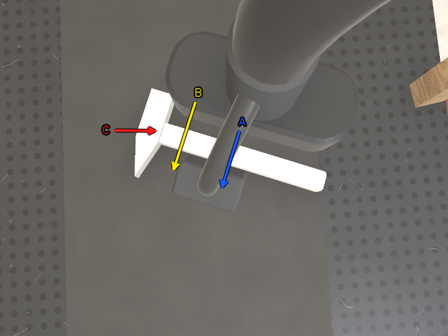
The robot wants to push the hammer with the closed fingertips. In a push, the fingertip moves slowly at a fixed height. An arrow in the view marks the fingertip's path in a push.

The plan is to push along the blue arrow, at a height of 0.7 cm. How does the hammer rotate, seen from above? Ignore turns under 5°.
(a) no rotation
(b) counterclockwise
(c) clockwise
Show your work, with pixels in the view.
The push goes from (239, 131) to (222, 186).
In the view, it goes mostly down.
The center of mass is at (163, 130).
The push's line passes right of the center of mass.
Pushing down, right of the center of mass, turns it clockwise.
Answer: c
